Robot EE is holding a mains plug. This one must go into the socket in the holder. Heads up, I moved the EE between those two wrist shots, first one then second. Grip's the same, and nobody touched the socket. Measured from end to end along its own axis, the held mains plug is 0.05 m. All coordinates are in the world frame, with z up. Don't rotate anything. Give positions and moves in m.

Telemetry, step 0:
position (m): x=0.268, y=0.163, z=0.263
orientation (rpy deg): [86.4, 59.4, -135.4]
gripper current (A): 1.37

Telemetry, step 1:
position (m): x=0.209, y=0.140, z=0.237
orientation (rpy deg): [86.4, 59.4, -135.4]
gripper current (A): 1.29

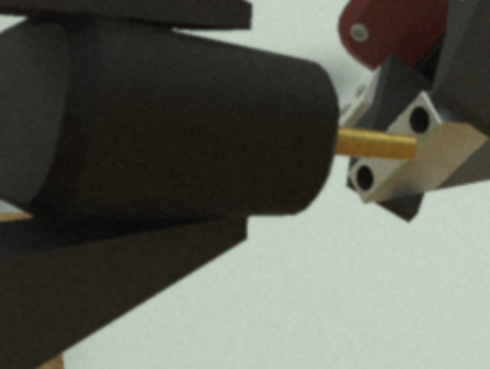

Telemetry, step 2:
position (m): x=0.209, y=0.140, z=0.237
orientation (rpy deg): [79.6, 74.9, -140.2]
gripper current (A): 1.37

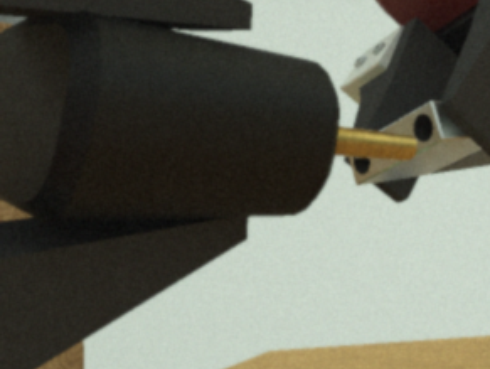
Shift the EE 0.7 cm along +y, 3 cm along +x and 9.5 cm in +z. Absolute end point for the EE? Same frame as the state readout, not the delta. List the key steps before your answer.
Now at x=0.209, y=0.140, z=0.237
Move by x=0.030, y=0.007, z=0.095
x: 0.209 + 0.030 = 0.239
y: 0.140 + 0.007 = 0.147
z: 0.237 + 0.095 = 0.332
Answer: x=0.239, y=0.147, z=0.332
